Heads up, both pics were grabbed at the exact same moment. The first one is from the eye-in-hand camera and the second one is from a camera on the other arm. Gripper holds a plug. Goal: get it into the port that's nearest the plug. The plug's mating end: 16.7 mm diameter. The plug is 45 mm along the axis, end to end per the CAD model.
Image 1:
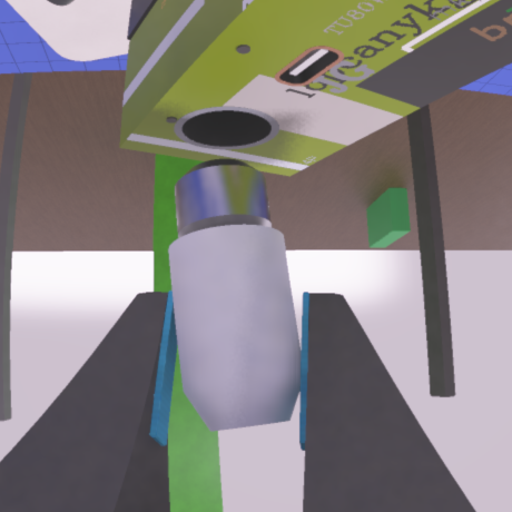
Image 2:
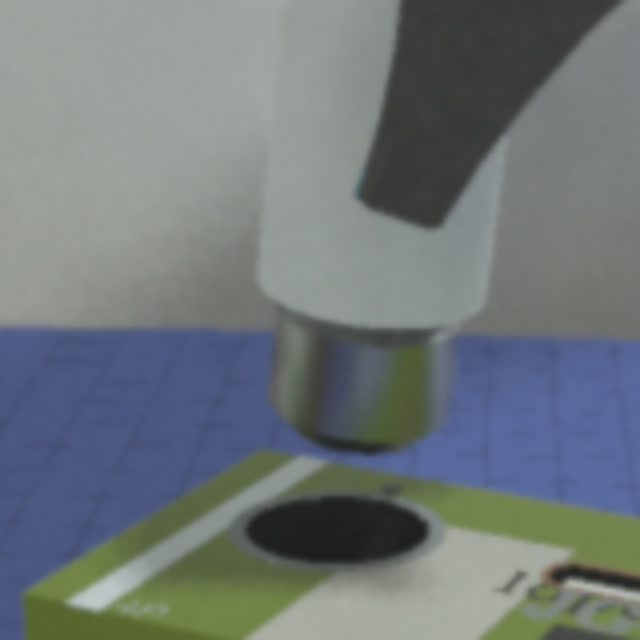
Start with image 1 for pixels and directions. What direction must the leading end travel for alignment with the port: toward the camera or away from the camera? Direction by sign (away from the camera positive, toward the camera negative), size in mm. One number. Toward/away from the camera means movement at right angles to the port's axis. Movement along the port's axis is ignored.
+1.7

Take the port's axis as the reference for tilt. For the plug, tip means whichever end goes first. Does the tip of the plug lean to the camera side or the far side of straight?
It leans to the far side, by 5°.

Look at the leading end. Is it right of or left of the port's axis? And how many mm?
Left, 1.4 mm

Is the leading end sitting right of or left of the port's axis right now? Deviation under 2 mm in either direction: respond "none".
none

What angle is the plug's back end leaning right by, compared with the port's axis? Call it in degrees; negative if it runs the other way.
+5
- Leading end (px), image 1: (218, 173)
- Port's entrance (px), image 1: (226, 129)
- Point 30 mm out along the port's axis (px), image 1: (228, 285)
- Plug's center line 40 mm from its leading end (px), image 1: (245, 394)
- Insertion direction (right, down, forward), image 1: [-0.05, -0.98, 0.19]
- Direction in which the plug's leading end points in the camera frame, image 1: [-0.16, -0.95, 0.26]
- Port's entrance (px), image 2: (337, 529)
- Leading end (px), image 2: (356, 427)
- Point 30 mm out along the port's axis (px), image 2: (337, 213)
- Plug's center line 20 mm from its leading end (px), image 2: (378, 222)
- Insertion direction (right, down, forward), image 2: [0.00, 0.91, 0.42]
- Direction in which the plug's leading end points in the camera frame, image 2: [-0.10, 0.86, 0.50]
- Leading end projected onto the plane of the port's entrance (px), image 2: (356, 523)
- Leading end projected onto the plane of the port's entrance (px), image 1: (219, 126)
